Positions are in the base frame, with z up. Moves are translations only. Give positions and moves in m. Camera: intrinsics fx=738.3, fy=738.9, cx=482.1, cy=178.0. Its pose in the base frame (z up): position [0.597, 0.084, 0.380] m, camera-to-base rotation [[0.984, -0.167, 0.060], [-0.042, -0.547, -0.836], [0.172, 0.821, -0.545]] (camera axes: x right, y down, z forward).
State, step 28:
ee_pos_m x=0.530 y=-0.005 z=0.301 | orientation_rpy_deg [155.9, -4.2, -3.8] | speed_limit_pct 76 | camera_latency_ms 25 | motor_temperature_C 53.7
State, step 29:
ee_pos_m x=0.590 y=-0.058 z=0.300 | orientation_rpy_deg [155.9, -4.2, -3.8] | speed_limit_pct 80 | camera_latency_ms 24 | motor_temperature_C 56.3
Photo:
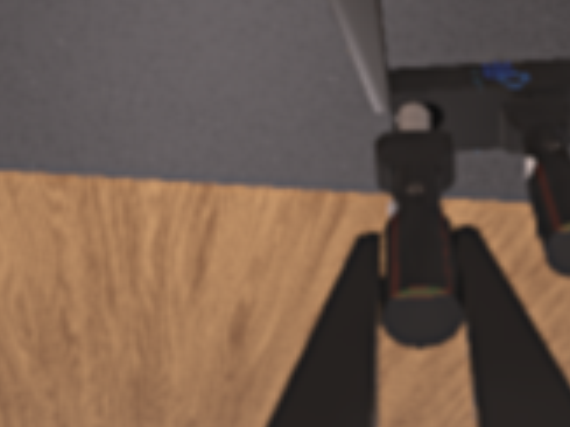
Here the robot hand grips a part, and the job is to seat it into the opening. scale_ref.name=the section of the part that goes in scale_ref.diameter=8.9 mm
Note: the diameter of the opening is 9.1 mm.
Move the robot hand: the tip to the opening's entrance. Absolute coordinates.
x=0.594 y=-0.063 z=0.297
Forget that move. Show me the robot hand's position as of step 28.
x=0.530 y=-0.005 z=0.301
